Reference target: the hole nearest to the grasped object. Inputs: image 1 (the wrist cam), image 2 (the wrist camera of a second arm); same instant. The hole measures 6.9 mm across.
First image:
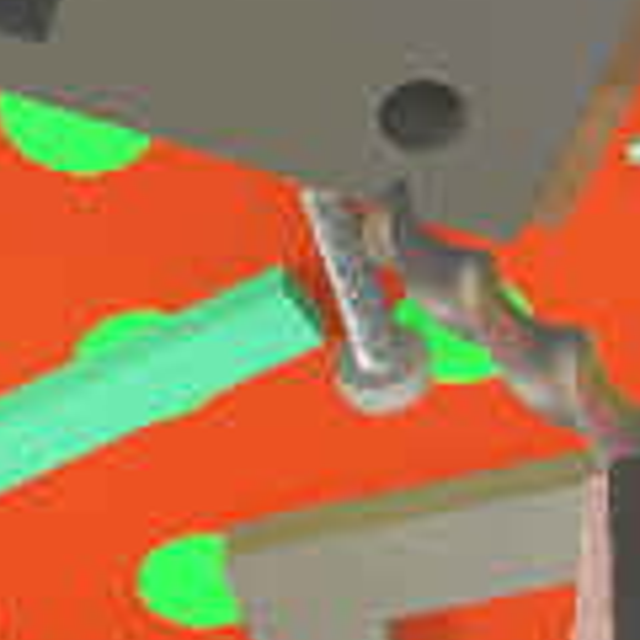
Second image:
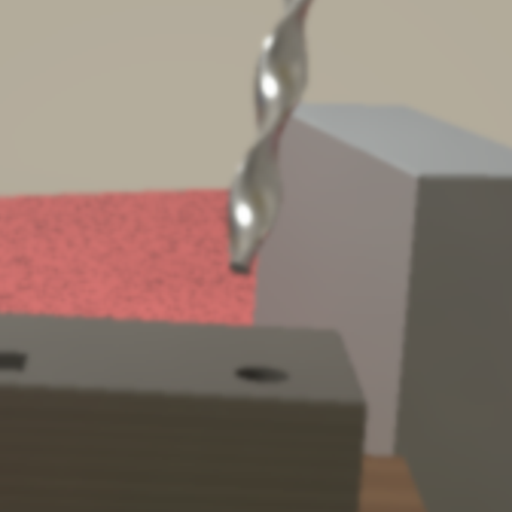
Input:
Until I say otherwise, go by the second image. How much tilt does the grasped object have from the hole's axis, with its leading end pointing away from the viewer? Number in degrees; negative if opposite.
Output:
-25
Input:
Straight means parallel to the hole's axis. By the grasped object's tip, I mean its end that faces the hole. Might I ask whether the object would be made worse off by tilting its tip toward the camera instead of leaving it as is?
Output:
Yes
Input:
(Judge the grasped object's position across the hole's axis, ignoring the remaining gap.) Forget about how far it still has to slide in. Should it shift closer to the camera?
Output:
No
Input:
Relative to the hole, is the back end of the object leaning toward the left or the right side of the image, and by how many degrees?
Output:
Toward the right side, 8 degrees
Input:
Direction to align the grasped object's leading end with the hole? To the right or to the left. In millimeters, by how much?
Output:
3.6 mm right
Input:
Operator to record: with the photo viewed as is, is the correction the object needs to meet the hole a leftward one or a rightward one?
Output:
Rightward
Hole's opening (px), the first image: (423, 117)
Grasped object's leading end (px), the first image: (385, 219)
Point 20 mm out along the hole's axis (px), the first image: (441, 282)
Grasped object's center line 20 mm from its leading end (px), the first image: (490, 309)
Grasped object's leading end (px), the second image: (239, 269)
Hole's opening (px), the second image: (262, 374)
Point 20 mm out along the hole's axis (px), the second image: (273, 215)
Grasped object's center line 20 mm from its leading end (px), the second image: (273, 114)
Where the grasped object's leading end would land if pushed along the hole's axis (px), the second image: (232, 374)
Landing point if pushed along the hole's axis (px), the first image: (375, 111)
